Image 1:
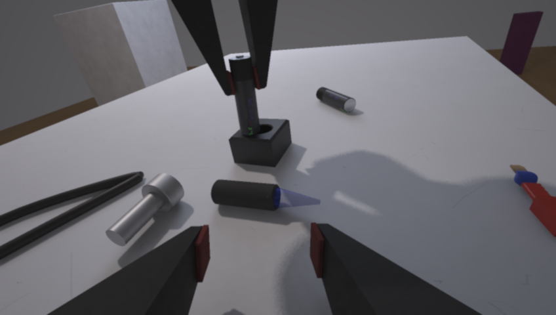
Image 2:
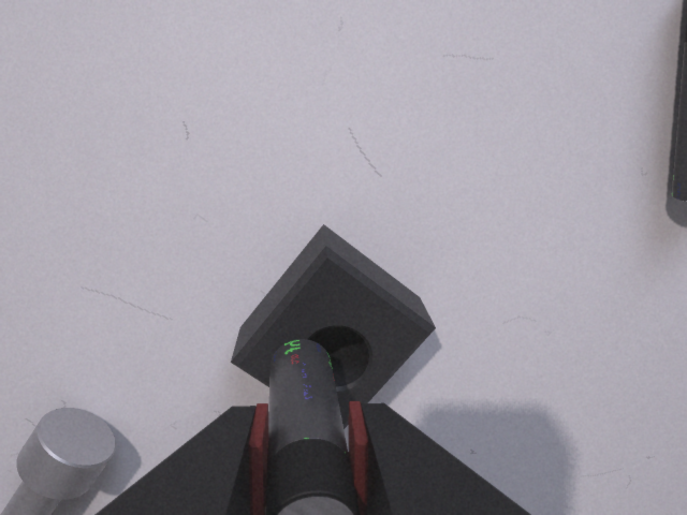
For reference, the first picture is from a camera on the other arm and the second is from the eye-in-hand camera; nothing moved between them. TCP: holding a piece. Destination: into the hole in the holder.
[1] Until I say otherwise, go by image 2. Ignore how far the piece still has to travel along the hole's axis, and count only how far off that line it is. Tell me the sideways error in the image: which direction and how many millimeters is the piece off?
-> Left, 8.4 mm
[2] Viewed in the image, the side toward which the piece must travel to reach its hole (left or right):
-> Right
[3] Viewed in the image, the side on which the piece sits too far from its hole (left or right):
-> Left
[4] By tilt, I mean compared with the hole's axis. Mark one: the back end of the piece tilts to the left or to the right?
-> right
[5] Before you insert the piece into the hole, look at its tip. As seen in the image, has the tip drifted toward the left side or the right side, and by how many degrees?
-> The left side, 3 degrees
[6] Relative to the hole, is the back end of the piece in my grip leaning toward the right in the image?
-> Yes
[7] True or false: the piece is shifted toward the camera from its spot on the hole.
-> False
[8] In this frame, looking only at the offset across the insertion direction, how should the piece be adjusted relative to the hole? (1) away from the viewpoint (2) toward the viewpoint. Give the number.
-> 2
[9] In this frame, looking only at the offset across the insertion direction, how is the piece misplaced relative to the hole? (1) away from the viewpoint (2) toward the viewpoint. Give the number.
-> 1
